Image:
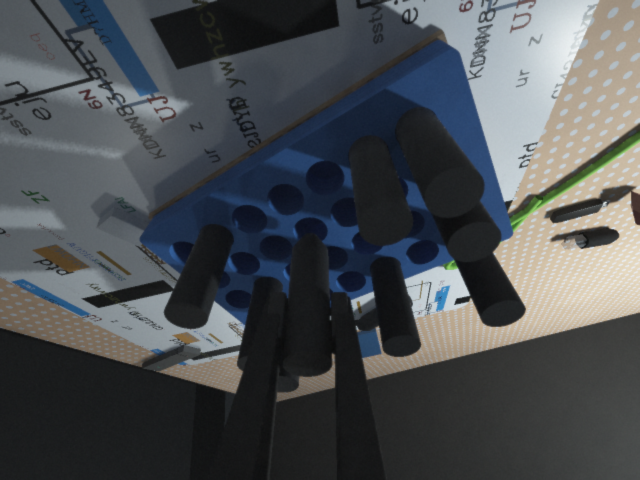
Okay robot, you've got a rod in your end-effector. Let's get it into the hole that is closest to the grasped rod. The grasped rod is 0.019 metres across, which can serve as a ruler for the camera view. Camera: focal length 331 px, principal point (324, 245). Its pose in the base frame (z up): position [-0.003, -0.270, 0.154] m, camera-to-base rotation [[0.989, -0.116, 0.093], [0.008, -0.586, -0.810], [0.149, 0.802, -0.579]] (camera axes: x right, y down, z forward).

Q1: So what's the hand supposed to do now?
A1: It's lined up and straight, so slide it straight in.
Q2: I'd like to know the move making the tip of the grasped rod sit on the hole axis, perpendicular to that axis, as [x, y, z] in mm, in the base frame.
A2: [0.0, 0.0, 0.0]
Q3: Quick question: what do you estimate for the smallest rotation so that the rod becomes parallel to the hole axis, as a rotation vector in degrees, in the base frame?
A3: [-1, -1, 0]
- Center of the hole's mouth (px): (310, 231)
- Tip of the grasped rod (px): (310, 238)
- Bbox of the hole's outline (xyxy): [293, 217, 327, 244]
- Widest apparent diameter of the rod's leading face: 15 px
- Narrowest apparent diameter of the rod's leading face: 12 px
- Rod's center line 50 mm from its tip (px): (308, 312)
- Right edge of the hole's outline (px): (327, 232)
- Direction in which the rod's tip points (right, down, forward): [-0.02, -0.66, 0.75]
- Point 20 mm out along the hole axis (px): (309, 254)
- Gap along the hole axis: 7 mm
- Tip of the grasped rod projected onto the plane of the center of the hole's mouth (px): (310, 231)
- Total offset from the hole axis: 0 mm
